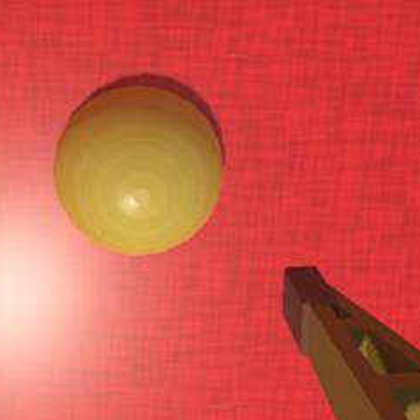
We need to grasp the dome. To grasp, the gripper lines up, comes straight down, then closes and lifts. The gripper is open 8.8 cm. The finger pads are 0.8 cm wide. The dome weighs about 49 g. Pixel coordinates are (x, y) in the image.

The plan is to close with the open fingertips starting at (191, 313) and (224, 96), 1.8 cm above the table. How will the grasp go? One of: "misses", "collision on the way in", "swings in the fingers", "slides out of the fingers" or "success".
slides out of the fingers
